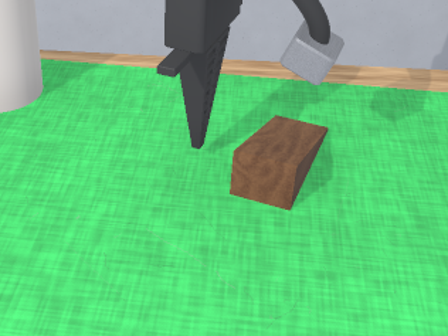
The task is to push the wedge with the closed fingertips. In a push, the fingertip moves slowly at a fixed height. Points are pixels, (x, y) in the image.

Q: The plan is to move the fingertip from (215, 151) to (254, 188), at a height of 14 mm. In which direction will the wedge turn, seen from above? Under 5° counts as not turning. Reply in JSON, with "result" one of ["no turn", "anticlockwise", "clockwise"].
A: {"result": "anticlockwise"}
